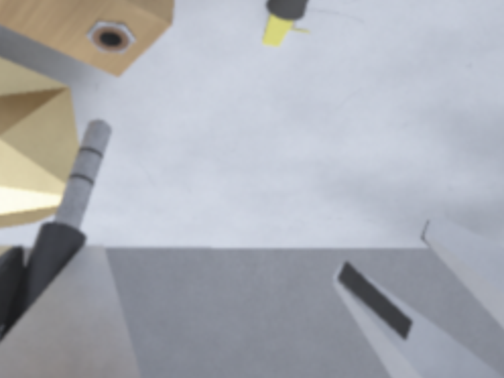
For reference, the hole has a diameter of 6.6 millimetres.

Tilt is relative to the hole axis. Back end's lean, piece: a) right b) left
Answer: b
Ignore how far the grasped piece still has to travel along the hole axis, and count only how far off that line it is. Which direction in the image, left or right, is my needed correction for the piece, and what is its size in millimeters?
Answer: Left, 1.2 mm
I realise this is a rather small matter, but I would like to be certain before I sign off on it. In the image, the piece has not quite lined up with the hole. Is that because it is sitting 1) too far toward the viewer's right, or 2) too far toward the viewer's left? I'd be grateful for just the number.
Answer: 1
